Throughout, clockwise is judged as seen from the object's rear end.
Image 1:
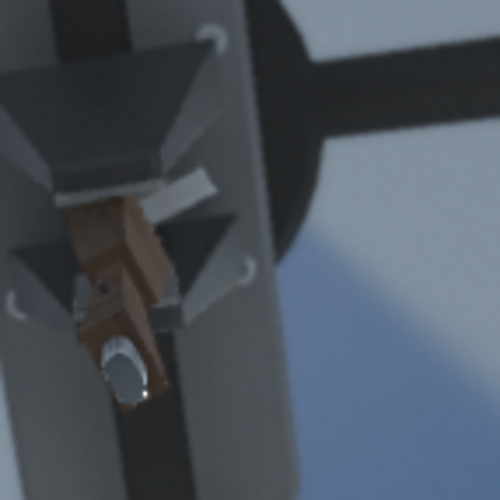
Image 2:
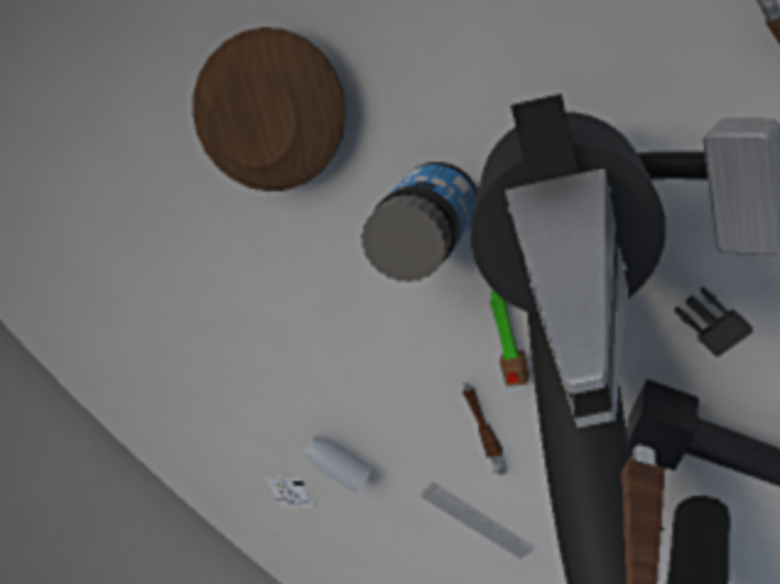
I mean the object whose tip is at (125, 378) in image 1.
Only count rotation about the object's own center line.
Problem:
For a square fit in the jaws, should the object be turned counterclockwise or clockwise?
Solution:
Counterclockwise
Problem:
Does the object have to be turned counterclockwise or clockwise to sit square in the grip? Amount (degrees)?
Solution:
20° counterclockwise
